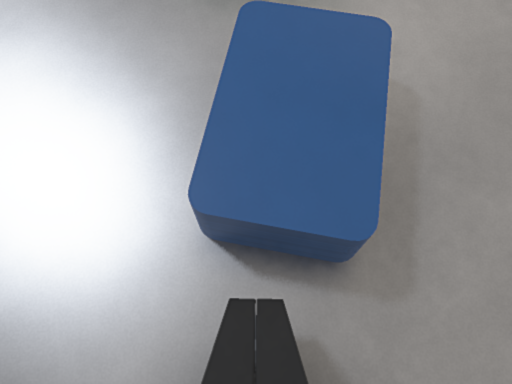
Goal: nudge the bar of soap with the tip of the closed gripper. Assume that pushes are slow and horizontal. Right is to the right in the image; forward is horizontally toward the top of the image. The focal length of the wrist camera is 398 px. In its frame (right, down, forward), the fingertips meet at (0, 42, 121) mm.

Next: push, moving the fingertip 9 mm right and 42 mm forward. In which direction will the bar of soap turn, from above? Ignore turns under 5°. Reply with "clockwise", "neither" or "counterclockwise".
neither

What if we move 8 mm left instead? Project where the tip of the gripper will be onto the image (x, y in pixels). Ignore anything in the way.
(229, 330)

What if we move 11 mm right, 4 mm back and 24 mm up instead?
(299, 339)
